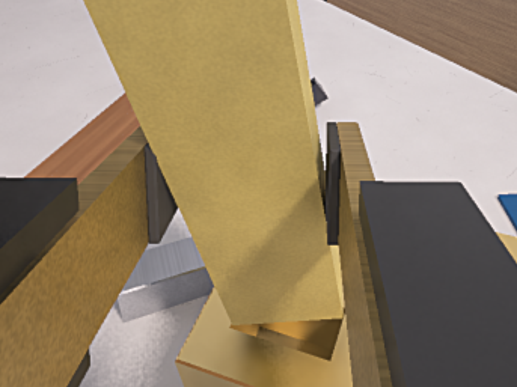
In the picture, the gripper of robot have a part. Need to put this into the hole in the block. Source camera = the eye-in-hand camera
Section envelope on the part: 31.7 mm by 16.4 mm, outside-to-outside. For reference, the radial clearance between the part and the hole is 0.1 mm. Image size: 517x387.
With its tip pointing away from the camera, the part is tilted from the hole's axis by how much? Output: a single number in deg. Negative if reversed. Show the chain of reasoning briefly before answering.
If it were straight, the part would be seen about 31° from end-on
It's seen about 29° from end-on
Its tail end leans 31 - 29 = 2° toward the camera, so its tip points away from the camera
So: 2
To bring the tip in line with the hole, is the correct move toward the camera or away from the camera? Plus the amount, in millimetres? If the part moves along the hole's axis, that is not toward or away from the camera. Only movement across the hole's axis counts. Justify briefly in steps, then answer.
Tip at [288, 294], hole at [288, 317]
Gap along the axis ≈ 10.9 mm
Pushed straight in, it lands at [290, 313]
Its miss has a component of 4.2 px away from the camera
Scale that way ≈ 3.13 px/mm
Offset = 4.2 / 3.13 = 1.3 mm
So: 1.3 mm toward
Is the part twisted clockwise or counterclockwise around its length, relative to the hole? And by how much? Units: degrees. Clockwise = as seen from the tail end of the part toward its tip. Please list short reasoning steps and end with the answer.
Across its tip, its midline runs from [235, 297] to [341, 290]
Matched to the hole, that would run from [240, 281] to [339, 307]
So it's rolled about 19° counterclockwise
So: 19° counterclockwise
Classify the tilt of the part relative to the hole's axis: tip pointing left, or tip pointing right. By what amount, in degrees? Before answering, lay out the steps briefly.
Tip at [288, 294]
50 mm back along its center line: [256, 187]
If it were straight, that would be at [276, 178]
The difference has a component of 20.7 px left
At about 4.22 px/mm, that's 20.7 / 4.22 = 4.9 mm
Its tail end leans asin(4.9 / 50) = 6° that way, so its tip points right
So: 6° right
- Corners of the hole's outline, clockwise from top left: [252, 279], [346, 308], [330, 361], [229, 327]
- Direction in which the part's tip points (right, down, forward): [0.12, 0.77, 0.63]
